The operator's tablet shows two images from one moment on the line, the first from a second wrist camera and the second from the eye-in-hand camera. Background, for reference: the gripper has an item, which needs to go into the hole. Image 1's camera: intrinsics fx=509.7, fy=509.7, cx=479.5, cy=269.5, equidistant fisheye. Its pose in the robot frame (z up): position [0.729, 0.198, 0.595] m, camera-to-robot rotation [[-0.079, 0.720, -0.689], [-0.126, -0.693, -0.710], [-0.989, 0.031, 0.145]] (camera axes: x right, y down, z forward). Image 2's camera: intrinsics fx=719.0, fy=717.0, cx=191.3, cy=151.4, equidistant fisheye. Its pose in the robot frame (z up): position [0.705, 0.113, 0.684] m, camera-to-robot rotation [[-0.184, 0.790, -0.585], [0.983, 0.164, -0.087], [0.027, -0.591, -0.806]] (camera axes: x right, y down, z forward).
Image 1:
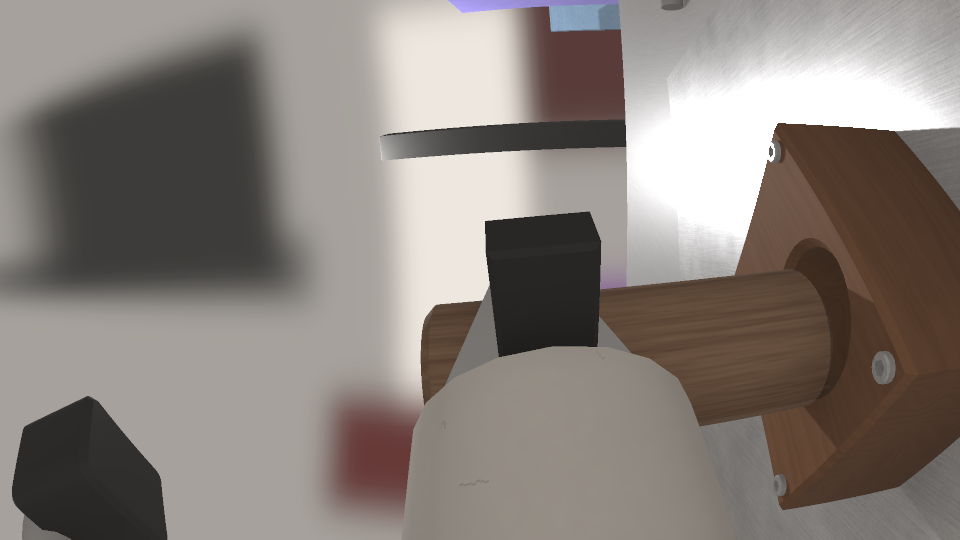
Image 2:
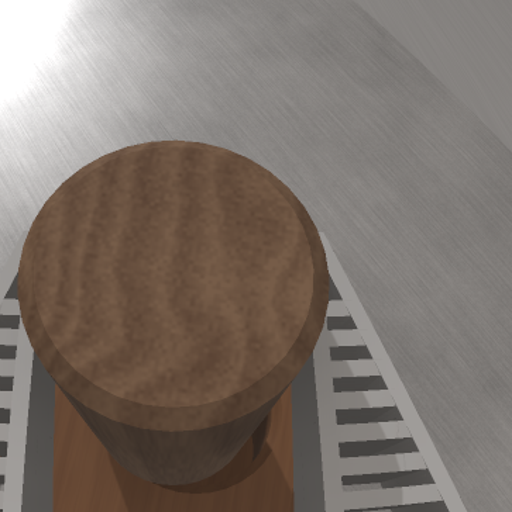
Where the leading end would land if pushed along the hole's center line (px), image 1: x=805, y=336
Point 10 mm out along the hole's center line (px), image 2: x=197, y=395
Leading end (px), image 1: x=799, y=337
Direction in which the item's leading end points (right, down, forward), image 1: [0.99, -0.09, -0.06]
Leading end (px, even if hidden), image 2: x=173, y=411
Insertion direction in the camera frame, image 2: [-0.03, 0.59, 0.81]
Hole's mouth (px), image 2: x=195, y=409
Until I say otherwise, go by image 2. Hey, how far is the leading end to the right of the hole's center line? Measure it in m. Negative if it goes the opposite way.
-0.0046
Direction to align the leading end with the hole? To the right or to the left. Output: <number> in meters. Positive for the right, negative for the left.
+0.0046
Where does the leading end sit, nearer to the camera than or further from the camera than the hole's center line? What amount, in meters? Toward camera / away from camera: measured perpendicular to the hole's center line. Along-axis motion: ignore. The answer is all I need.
0.0012 m nearer
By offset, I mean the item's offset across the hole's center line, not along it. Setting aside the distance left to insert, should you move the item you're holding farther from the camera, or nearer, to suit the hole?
Farther
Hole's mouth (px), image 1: x=809, y=318
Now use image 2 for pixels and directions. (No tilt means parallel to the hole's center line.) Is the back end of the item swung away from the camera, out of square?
No
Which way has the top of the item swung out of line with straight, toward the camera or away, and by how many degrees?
Toward the camera, 6°
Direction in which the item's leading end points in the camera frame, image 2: [-0.02, 0.51, 0.86]
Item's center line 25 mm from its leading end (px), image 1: x=705, y=351
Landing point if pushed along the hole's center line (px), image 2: x=173, y=413
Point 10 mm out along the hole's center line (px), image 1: x=772, y=321
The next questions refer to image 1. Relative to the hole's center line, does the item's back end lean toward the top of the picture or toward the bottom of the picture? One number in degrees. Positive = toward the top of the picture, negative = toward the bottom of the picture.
-4
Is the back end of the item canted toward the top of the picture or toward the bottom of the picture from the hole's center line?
Down
